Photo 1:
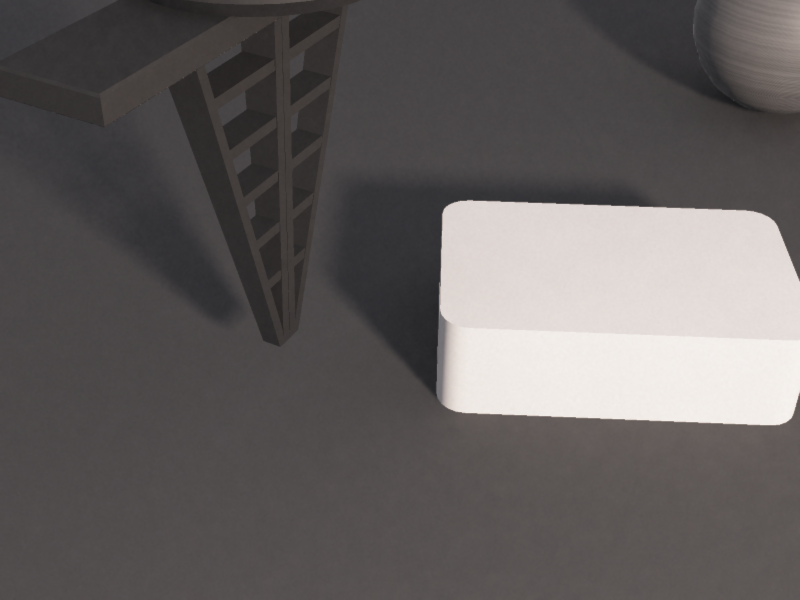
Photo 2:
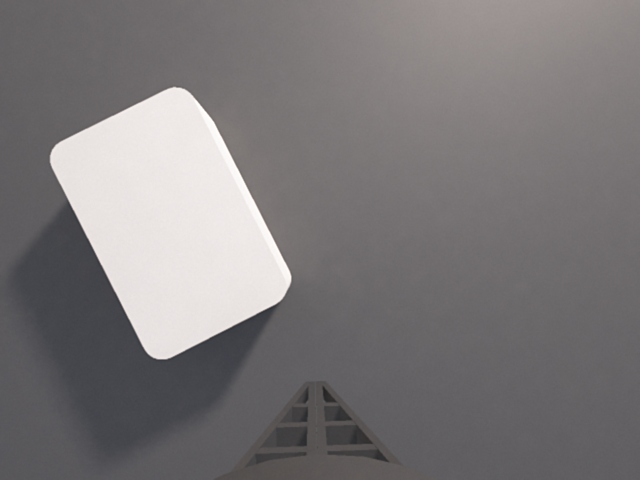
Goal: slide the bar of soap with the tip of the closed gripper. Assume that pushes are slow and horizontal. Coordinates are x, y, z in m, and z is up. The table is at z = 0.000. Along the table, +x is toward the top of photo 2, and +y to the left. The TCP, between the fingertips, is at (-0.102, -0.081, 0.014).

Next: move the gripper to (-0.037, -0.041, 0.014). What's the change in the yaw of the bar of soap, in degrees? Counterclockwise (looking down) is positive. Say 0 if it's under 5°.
8
